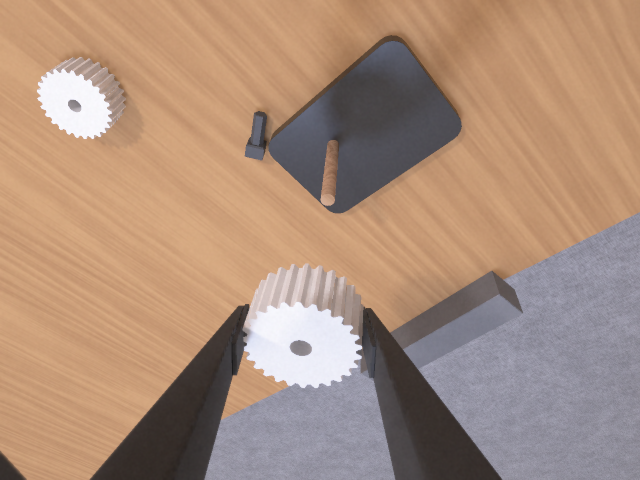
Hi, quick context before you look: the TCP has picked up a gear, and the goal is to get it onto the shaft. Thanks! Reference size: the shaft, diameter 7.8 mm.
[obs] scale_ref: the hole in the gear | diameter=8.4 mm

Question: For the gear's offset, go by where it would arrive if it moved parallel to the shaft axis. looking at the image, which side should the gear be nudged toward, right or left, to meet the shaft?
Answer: right

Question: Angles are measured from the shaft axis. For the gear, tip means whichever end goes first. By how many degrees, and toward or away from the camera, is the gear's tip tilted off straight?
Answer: 5 degrees, away from the camera.

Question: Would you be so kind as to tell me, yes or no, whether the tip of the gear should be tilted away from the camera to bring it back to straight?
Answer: No

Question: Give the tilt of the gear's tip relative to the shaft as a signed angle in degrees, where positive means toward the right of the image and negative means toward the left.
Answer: +2°

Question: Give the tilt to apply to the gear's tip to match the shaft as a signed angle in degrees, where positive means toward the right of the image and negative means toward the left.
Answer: -2°

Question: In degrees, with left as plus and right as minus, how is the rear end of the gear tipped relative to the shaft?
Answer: +2°

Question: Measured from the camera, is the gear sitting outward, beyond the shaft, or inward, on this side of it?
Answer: Inward

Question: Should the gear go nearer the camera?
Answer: No
